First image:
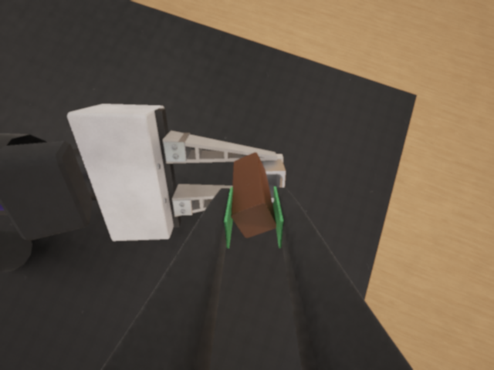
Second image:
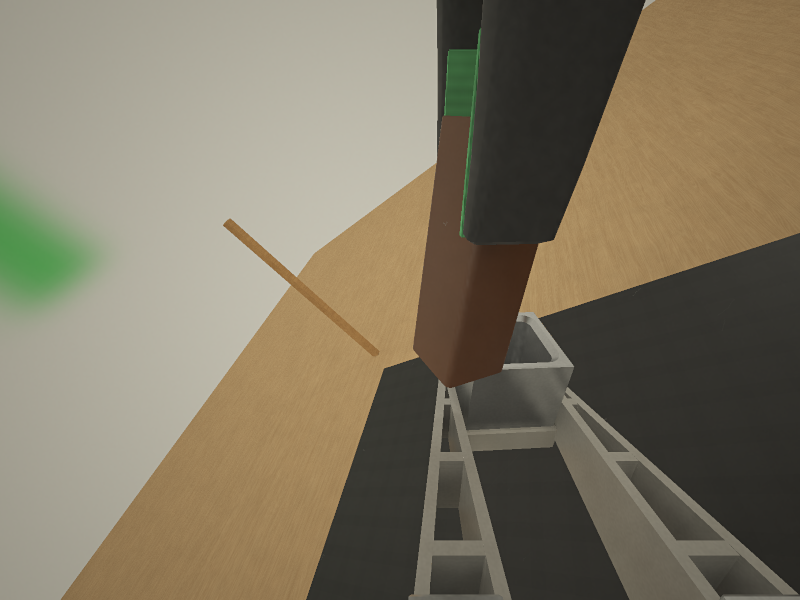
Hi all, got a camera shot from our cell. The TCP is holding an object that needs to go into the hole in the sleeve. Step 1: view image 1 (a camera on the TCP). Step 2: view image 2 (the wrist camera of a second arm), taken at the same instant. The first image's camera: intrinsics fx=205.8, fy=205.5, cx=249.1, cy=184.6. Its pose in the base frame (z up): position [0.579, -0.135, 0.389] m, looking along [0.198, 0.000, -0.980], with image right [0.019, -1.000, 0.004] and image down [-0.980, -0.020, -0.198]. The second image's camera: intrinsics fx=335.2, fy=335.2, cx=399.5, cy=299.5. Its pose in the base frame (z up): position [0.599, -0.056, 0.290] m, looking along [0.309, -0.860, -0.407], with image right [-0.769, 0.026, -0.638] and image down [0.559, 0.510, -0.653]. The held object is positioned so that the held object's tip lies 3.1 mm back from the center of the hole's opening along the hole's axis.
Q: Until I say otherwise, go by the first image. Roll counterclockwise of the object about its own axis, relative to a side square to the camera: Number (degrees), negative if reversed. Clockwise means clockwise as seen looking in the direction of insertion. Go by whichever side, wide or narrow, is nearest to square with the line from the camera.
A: +20

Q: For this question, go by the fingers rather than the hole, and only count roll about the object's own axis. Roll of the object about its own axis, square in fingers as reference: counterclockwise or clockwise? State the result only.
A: counterclockwise

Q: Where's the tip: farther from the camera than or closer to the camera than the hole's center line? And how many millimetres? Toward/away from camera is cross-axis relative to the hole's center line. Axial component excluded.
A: closer, 22.9 mm

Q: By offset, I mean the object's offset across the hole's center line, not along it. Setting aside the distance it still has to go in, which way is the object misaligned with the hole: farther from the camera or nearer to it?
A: Nearer

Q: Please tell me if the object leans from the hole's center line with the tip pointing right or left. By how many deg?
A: left, 2 deg

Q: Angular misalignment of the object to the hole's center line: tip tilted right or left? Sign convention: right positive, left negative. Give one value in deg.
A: -2

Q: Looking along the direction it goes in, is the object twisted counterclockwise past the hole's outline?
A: Yes.

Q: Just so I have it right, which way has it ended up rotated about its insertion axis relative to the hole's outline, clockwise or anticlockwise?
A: Anticlockwise

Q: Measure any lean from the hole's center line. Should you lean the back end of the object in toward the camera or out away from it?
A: toward

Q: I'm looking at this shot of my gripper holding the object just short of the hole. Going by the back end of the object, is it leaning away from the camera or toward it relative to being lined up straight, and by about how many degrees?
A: Away from the camera, 5°
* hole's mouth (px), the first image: (266, 187)
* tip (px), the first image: (249, 166)
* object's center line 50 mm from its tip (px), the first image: (253, 204)
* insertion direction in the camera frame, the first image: [0.01, -0.48, 0.88]
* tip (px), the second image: (455, 359)
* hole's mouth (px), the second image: (508, 336)
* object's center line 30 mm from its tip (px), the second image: (474, 269)
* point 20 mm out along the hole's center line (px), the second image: (518, 287)
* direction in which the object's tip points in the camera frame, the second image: [-0.09, 0.88, 0.46]
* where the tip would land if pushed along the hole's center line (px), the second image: (455, 366)
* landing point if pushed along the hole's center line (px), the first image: (250, 165)
